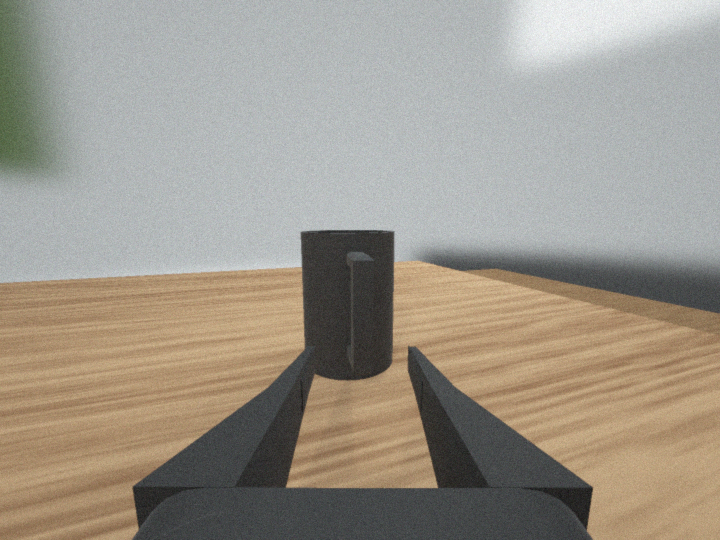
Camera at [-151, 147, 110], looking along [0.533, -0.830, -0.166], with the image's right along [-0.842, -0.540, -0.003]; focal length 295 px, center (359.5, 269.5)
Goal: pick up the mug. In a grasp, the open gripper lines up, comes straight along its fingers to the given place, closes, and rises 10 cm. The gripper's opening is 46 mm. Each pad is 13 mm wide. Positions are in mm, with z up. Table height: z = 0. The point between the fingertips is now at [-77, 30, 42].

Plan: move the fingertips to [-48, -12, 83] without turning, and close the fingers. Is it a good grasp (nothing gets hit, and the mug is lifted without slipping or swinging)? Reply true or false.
true
